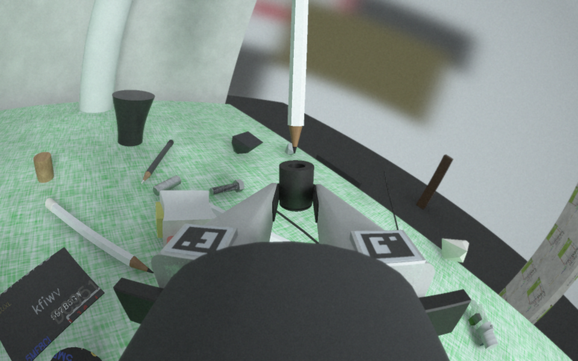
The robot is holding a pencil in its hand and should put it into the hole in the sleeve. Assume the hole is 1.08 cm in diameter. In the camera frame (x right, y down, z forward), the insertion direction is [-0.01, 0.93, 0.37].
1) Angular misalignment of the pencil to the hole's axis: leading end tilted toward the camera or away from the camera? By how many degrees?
toward, 2°

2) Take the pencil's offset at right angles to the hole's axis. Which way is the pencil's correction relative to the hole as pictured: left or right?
Right

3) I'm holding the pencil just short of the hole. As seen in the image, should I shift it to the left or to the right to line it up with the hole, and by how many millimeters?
To the right, 1.5 mm

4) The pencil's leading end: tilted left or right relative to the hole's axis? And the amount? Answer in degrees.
left, 1°

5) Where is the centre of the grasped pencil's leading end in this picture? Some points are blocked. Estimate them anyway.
[294, 153]

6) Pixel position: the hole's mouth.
[296, 164]

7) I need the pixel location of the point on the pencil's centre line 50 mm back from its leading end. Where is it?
[297, 73]

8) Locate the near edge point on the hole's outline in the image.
[296, 167]

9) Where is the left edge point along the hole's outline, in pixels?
[288, 164]

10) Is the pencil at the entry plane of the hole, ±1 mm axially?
no

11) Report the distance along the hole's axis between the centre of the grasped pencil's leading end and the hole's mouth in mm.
6.2 mm

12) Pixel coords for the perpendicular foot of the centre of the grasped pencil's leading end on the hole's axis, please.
[296, 155]
